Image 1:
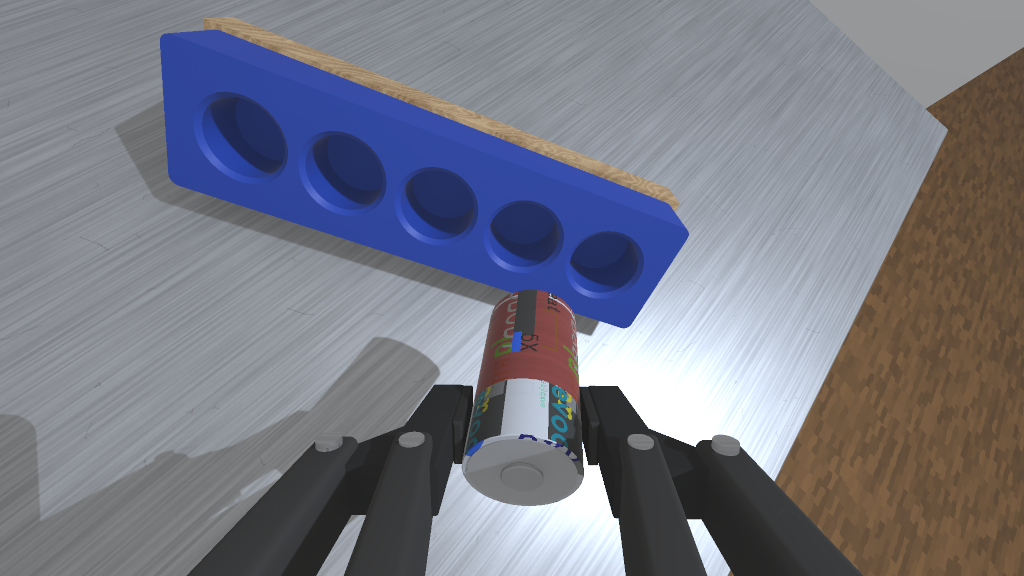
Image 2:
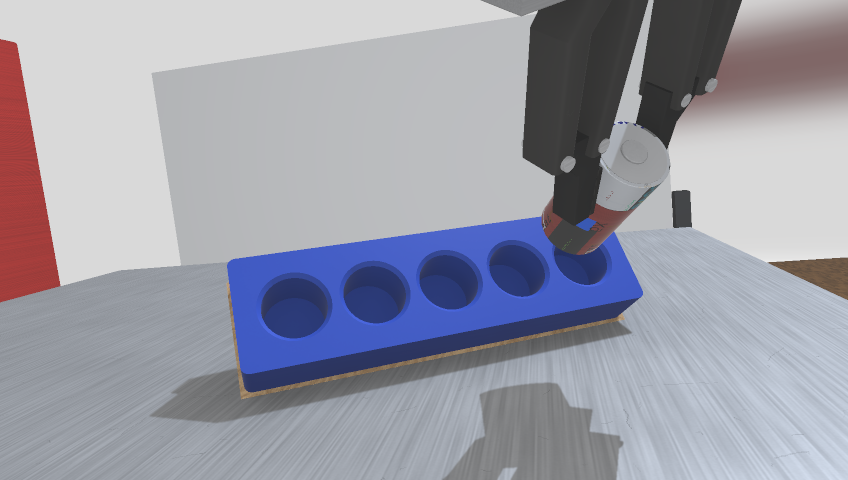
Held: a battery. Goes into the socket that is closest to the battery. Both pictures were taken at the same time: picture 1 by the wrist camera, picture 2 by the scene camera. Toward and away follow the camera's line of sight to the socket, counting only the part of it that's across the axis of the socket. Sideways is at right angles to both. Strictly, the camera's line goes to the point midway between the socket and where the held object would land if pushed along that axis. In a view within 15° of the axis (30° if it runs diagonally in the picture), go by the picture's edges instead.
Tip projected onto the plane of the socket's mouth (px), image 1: (531, 253)
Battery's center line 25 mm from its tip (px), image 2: (599, 193)
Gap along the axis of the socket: 44.8 mm
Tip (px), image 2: (572, 225)
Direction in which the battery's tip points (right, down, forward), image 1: [0.07, -0.58, 0.81]
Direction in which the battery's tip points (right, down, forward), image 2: [-0.17, 0.45, 0.88]
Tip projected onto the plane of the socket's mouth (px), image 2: (532, 276)
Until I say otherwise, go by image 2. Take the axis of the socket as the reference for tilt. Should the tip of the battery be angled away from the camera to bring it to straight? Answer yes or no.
no
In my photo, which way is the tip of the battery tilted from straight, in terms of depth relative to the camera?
Away from the camera
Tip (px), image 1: (532, 323)
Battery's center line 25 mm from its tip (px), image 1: (528, 385)
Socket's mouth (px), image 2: (518, 268)
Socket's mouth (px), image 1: (523, 238)
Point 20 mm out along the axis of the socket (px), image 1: (523, 264)
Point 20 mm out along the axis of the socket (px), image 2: (533, 247)
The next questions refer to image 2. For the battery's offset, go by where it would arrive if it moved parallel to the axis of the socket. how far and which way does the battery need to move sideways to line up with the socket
7.2 mm left
